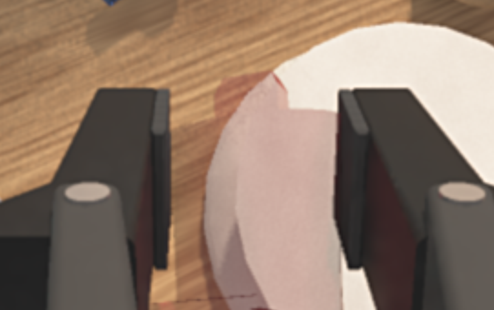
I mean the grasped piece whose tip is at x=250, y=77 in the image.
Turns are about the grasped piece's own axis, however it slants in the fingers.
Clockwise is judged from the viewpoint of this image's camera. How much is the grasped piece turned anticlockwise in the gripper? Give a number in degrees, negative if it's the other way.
25
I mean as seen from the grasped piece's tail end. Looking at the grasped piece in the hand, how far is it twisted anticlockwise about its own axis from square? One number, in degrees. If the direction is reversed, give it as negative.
25
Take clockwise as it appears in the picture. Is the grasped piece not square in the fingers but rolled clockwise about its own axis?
no
